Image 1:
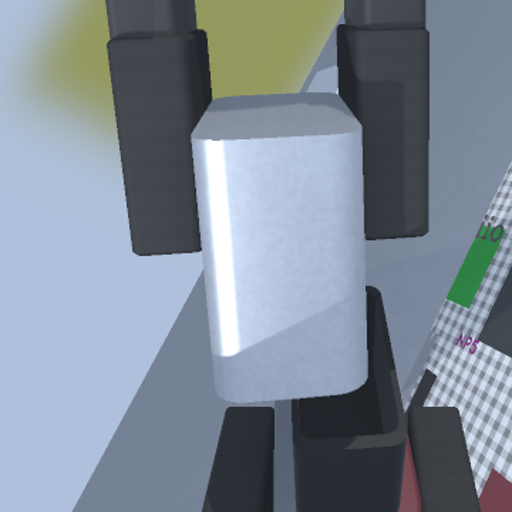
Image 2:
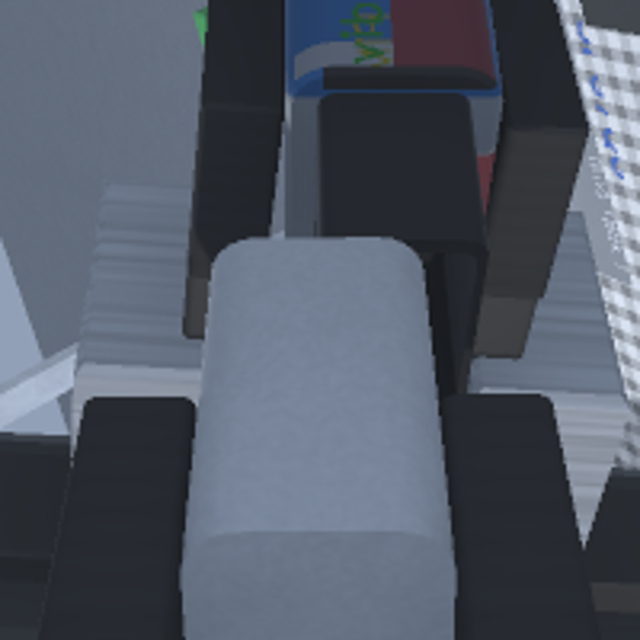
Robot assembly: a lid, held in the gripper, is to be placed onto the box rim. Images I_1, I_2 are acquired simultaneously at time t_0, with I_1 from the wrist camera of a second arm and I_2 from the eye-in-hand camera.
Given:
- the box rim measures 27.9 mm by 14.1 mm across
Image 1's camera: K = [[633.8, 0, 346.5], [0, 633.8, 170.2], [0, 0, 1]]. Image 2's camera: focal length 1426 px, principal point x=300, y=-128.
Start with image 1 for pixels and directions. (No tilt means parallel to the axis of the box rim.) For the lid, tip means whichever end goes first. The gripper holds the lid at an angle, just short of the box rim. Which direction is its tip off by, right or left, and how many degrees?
Right, 1.6 degrees
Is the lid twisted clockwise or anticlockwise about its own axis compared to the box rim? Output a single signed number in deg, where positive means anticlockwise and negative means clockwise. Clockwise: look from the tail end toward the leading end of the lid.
+1.4
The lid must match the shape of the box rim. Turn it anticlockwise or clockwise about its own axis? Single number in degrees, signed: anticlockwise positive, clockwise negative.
-1.4
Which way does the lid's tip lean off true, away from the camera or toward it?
Toward
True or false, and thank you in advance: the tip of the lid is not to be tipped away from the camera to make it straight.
False
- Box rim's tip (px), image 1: x=342, y=357
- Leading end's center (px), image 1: x=289, y=330
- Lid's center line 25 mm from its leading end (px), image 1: x=278, y=145
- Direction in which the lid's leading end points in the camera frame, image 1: [0.03, 0.97, 0.26]
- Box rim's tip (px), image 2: x=397, y=332
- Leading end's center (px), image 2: x=319, y=384
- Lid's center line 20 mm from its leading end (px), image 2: x=319, y=584
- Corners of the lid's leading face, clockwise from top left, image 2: x=209, y=236, x=424, y=234, x=418, y=518, x=223, y=519
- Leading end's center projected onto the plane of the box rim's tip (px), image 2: x=318, y=329
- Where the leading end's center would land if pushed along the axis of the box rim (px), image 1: x=290, y=357
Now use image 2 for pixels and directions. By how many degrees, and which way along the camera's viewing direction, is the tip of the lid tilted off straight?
17.8° away from the camera
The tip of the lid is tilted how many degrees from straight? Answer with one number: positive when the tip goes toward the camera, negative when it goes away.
-17.8°
